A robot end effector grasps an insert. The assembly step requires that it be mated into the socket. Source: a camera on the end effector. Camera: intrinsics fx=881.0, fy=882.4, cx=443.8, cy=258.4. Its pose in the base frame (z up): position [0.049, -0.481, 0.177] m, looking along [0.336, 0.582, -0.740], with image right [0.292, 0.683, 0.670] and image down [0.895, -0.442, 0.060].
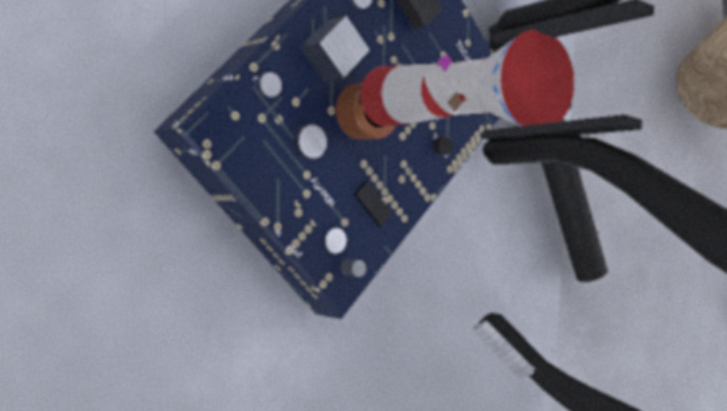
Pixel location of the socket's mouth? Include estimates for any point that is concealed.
(377, 109)
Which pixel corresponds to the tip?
(371, 98)
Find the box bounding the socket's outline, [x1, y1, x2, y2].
[363, 91, 391, 127]
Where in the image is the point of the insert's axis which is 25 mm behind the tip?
(438, 91)
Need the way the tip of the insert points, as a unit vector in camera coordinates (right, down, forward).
[-0.60, -0.09, 0.80]
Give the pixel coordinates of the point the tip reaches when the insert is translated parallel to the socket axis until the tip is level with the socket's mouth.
(364, 98)
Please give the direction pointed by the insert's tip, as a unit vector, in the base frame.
[0.01, 0.10, -1.00]
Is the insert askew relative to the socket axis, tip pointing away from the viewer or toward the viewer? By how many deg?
5.6° away
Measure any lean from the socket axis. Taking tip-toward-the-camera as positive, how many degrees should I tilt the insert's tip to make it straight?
5.6 degrees
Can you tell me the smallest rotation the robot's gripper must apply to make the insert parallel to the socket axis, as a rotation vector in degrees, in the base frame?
[-6, 1, 0]
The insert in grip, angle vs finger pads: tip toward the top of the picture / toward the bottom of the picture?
up
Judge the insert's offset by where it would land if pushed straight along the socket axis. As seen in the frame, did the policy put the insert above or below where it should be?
Above
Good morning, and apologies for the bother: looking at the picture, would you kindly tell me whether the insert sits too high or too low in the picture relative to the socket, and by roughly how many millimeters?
Too high, by 3 mm
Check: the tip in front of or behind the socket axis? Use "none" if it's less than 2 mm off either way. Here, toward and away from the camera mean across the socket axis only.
in front
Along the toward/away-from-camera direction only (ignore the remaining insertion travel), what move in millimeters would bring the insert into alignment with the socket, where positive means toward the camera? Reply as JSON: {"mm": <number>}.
{"mm": -3}
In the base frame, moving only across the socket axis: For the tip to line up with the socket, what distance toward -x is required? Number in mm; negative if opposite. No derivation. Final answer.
-3
